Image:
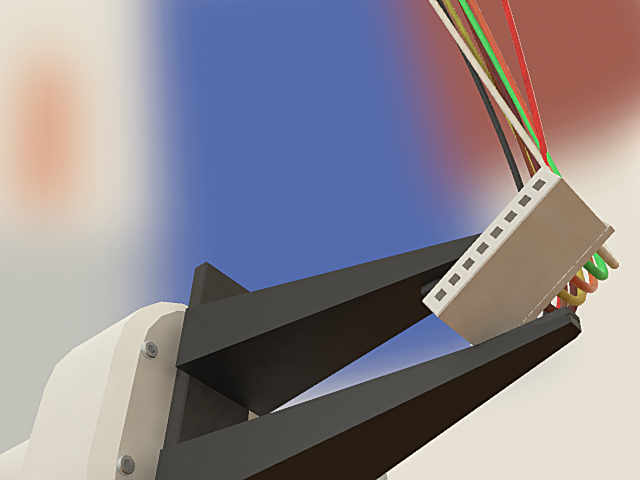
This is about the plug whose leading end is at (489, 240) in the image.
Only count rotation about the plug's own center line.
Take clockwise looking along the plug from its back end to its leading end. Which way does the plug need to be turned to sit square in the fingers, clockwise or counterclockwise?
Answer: counterclockwise
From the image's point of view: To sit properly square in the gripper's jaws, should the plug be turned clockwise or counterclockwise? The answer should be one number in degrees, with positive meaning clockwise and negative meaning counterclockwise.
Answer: +32
